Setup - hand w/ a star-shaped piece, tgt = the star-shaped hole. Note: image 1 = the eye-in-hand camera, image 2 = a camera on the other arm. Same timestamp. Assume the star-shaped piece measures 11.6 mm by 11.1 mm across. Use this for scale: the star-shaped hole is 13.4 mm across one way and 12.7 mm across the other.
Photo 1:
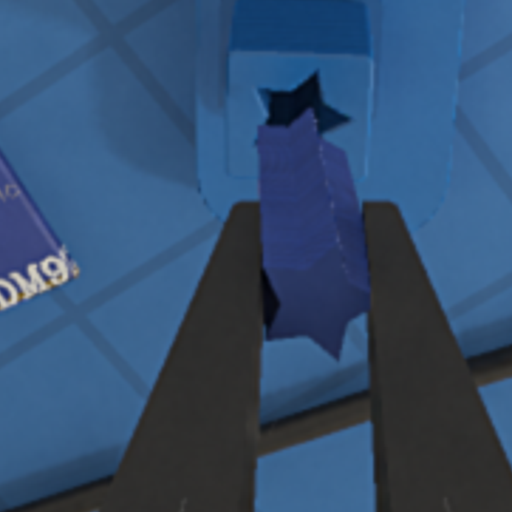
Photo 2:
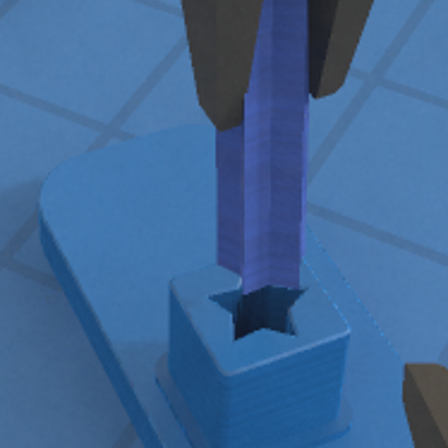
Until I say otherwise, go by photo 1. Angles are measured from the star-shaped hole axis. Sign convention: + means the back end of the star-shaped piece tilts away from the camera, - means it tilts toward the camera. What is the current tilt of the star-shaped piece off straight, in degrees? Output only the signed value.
-11

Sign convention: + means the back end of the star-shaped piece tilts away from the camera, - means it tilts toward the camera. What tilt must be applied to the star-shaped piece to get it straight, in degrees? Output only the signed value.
+11

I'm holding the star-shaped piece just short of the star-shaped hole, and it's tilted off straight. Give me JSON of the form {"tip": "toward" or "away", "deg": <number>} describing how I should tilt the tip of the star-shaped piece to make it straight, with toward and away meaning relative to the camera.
{"tip": "toward", "deg": 11}

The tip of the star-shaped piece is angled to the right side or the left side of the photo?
It is angled to the left side.

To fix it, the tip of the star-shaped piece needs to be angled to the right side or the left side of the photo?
It needs to be angled to the right side.

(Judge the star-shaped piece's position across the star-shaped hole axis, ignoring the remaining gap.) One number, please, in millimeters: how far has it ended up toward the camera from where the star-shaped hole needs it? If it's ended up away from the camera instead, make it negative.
-0.7 mm

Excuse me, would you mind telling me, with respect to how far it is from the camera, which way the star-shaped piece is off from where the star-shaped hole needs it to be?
Too far from the camera

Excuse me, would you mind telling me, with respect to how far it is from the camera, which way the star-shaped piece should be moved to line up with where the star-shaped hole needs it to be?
Nearer the camera
